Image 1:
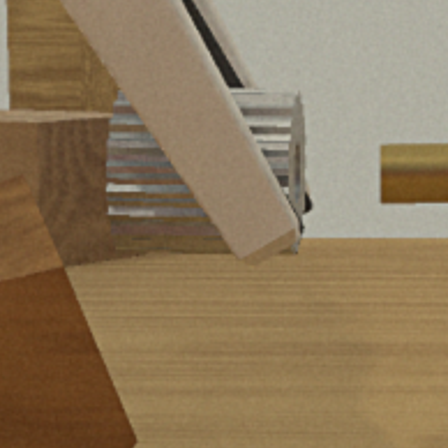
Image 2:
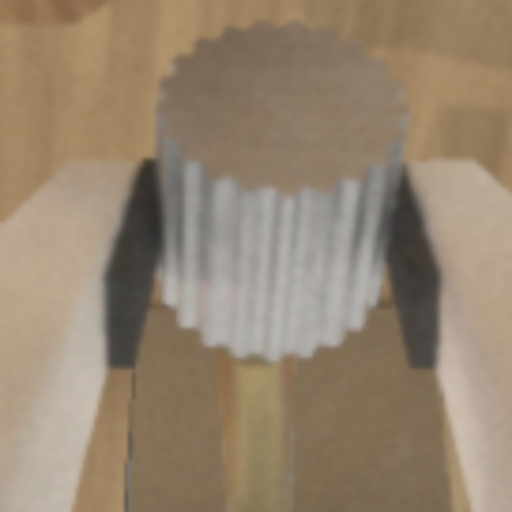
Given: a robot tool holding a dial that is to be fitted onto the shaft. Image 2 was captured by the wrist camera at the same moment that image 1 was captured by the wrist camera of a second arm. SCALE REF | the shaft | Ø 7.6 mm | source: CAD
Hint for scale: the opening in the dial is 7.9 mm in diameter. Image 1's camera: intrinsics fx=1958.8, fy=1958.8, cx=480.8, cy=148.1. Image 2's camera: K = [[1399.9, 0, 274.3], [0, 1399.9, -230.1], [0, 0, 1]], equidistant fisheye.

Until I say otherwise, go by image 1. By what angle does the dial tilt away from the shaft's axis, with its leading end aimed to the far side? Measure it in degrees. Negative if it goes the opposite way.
-3
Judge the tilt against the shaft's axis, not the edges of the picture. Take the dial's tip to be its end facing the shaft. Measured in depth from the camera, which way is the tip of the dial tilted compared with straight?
Toward the camera
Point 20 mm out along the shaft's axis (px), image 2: (254,200)
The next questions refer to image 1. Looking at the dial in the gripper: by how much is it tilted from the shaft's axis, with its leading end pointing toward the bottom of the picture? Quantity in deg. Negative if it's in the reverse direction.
2
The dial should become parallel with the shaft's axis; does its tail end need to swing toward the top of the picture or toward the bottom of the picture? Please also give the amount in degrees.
2° down
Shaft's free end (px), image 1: (380,174)
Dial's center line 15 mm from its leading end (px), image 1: (178,170)
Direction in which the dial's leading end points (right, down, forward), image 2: [-0.05, 0.86, 0.51]
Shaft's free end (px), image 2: (256,336)
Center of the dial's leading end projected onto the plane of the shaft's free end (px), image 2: (269,338)
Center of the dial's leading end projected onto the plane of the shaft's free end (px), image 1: (380,171)
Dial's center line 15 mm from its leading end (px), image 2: (278,161)
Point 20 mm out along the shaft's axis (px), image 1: (219,175)
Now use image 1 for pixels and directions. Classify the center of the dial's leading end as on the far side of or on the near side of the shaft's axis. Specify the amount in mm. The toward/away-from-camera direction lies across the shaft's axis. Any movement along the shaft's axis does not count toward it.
1.3 mm to the far side
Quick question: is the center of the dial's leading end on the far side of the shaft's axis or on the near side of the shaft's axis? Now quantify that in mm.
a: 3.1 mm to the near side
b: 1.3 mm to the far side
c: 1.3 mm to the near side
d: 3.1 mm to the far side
b
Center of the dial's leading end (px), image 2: (269,270)
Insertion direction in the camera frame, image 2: [0.00, 0.87, 0.49]
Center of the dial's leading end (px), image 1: (297,172)
